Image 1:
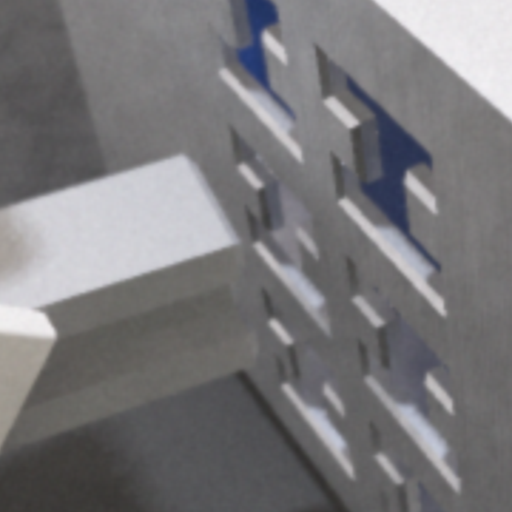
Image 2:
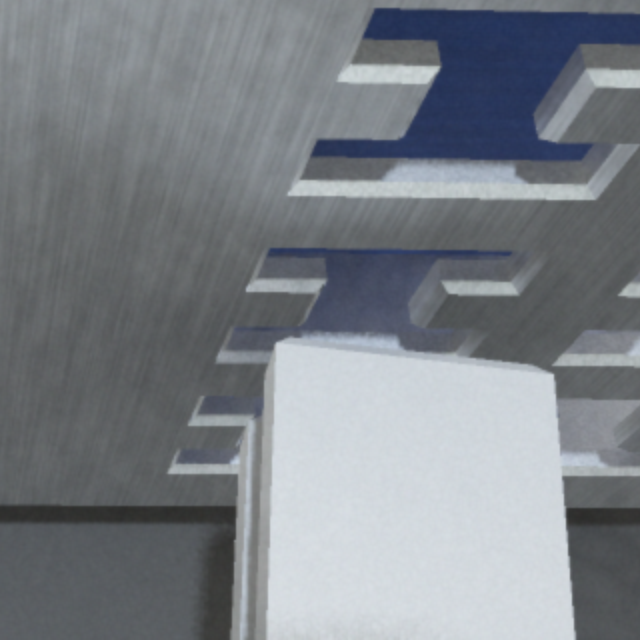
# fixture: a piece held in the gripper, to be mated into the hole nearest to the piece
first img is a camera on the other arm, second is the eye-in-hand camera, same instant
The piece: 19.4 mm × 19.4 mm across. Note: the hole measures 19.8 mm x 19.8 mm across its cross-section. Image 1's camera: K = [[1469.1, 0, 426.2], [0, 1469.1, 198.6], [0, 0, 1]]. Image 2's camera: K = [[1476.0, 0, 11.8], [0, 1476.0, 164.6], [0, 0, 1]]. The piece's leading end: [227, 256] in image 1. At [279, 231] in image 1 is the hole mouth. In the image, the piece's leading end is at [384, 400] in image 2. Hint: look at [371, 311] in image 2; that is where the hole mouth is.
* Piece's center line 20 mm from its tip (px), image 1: [68, 307]
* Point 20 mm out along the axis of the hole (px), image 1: [133, 299]
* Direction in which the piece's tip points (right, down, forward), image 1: [0.91, -0.29, 0.30]
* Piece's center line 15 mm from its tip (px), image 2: [386, 594]
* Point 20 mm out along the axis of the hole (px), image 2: [409, 564]
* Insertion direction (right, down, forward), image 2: [-0.01, -0.86, 0.50]
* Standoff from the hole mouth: 7.4 mm
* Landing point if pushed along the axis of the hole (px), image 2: [371, 311]
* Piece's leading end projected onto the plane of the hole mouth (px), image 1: [279, 231]
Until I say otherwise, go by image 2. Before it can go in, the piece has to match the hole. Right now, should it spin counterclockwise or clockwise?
clockwise
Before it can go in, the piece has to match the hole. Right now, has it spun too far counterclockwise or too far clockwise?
counterclockwise
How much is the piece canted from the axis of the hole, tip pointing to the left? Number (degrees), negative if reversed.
-7
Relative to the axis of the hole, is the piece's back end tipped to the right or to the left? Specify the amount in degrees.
Left, 7°
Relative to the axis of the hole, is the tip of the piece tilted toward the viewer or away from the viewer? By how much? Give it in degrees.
Away, 5°
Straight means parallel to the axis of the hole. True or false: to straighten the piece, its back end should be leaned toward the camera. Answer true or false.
false
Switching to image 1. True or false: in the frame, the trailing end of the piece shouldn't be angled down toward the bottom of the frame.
False
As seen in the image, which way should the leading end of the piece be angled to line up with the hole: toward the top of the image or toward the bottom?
top
